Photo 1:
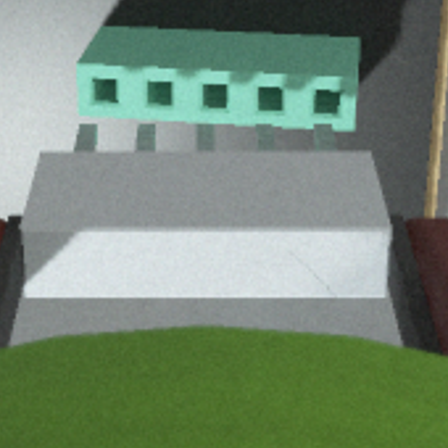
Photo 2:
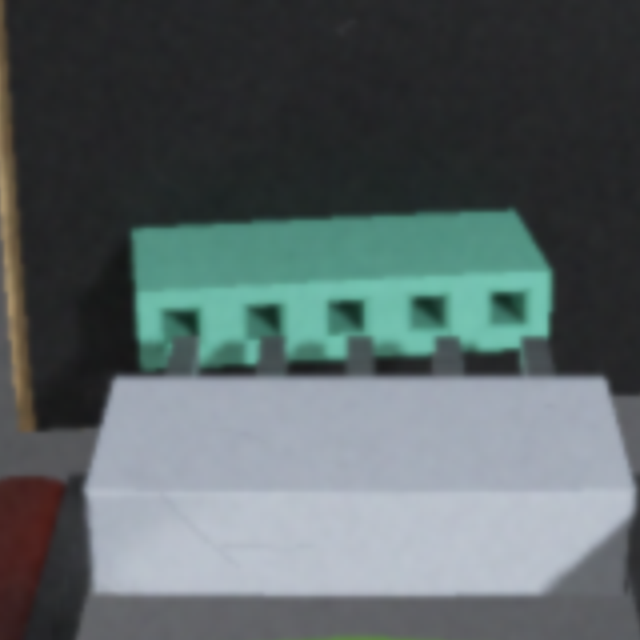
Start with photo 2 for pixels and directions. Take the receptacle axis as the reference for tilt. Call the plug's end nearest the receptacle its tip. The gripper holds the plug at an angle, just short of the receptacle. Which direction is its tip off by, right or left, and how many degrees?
Right, 7 degrees
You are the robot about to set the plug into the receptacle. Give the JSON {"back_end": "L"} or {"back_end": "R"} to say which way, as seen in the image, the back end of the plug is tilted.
{"back_end": "L"}
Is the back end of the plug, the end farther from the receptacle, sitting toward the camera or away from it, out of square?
Toward the camera
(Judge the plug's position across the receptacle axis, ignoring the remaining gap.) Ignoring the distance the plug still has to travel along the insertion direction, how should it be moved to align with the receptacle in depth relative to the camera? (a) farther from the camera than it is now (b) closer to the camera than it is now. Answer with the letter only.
a
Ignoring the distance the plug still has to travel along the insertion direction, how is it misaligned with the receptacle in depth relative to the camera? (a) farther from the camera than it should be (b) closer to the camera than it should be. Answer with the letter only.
b
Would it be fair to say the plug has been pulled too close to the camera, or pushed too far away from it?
pulled
